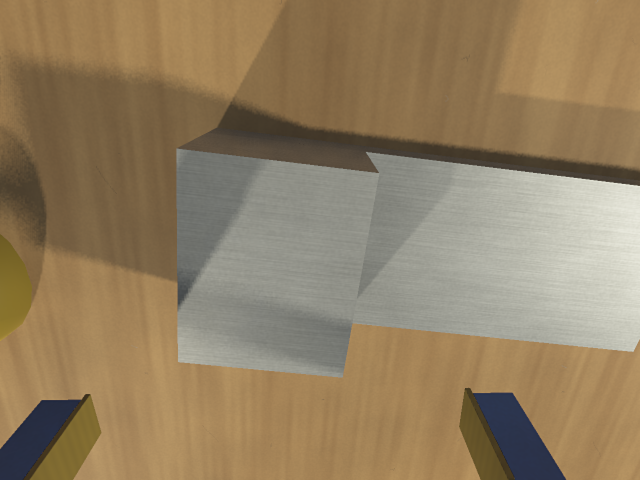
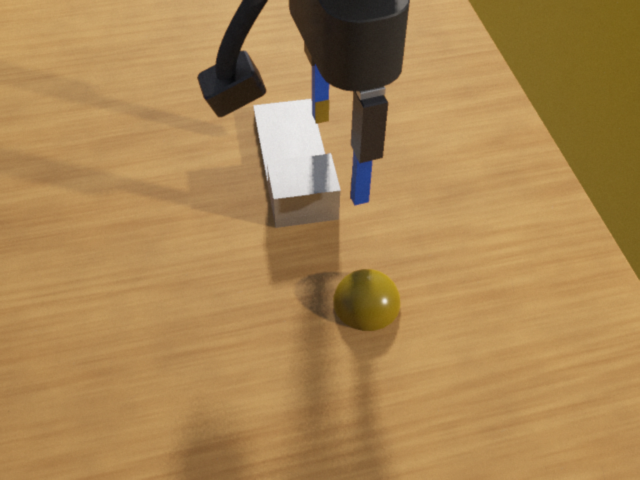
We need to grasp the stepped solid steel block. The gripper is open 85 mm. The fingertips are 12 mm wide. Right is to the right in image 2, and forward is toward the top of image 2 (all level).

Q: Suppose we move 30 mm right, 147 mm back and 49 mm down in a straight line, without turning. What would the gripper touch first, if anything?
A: The stepped solid steel block
